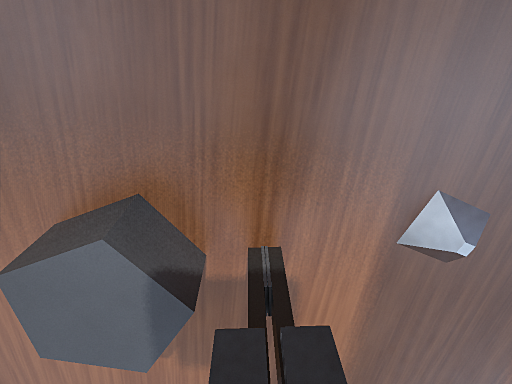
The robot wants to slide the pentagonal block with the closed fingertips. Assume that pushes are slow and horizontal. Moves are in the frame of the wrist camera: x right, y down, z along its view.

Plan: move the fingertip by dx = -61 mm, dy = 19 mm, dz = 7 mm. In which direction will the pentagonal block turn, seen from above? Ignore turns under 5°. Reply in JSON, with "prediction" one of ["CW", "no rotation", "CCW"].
{"prediction": "CW"}
